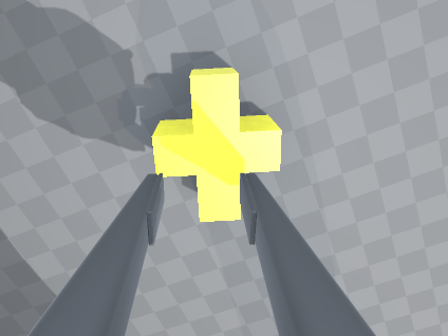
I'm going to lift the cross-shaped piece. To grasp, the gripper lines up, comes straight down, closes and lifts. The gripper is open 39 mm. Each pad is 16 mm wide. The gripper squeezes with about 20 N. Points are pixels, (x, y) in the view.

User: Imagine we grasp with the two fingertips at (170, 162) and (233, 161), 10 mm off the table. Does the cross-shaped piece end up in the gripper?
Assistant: No
